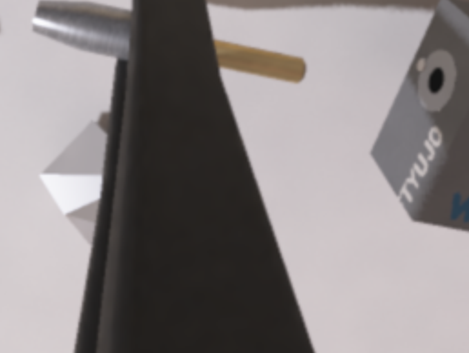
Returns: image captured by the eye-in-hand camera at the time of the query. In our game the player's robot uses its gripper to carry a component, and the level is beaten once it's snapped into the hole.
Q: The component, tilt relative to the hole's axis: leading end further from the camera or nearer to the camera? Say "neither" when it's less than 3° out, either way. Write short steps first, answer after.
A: Leading end at (303, 71)
30 mm back along its center line: (106, 30)
If it were straight, that would be at (109, 27)
The difference has a component of 3.3 px further from the camera
At about 1.03 px/mm, that's 3.3 / 1.03 = 3.2 mm
Its tail end leans asin(3.2 / 30) = 6° that way, so its leading end points nearer to the camera
Answer: Nearer

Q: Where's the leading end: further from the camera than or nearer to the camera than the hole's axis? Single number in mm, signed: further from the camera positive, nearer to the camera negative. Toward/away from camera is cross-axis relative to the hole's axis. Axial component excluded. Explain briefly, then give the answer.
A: Leading end at (303, 71), hole at (436, 80)
Gap along the axis ≈ 21.5 mm
Pushed straight in, it lands at (429, 100)
Its miss has a component of 2.4 px further from the camera
Scale that way ≈ 3.71 px/mm
Offset = 2.4 / 3.71 = 0.6 mm
Answer: 0.6

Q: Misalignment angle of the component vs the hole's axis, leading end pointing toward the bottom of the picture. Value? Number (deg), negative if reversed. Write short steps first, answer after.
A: Leading end at (303, 71)
30 mm back along its center line: (106, 30)
If it were straight, that would be at (109, 27)
The difference has a component of 4.1 px toward the bottom of the picture
At about 6.98 px/mm, that's 4.1 / 6.98 = 0.6 mm
Its tail end leans asin(0.6 / 30) = 1° that way, so its leading end points toward the top of the picture
Answer: -1
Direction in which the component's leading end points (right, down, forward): [0.97, 0.21, 0.10]
